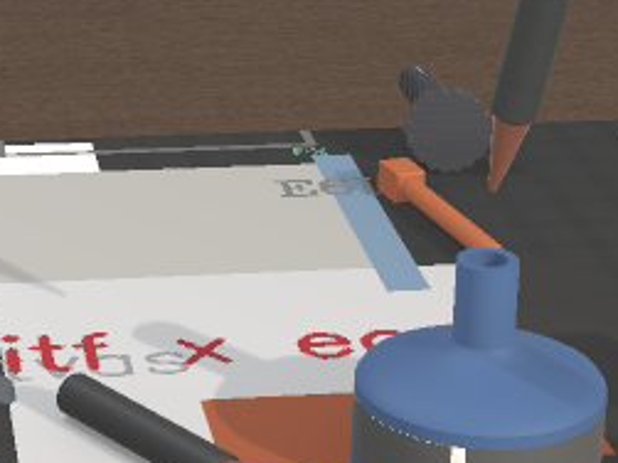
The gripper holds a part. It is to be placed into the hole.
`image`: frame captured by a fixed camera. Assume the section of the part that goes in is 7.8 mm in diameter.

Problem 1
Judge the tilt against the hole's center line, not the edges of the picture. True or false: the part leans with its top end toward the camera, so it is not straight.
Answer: True
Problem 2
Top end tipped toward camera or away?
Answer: toward
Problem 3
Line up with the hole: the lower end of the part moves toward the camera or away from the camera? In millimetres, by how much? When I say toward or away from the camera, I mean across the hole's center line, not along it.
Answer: Away, 1 mm
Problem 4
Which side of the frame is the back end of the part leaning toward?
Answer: Right
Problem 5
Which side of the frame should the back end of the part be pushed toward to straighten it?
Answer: Left
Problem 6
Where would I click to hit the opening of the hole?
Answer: (488,259)
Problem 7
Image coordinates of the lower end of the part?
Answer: (492,189)
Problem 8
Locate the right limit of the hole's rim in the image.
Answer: (508,260)
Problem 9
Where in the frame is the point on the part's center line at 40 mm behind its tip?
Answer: (541,11)
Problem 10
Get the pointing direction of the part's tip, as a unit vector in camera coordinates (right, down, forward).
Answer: [-0.18, 0.87, 0.46]
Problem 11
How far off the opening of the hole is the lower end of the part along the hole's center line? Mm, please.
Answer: 16 mm
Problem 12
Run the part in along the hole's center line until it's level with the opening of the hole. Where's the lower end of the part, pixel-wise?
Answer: (487,260)
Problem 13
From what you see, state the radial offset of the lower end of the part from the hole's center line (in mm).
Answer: 1 mm
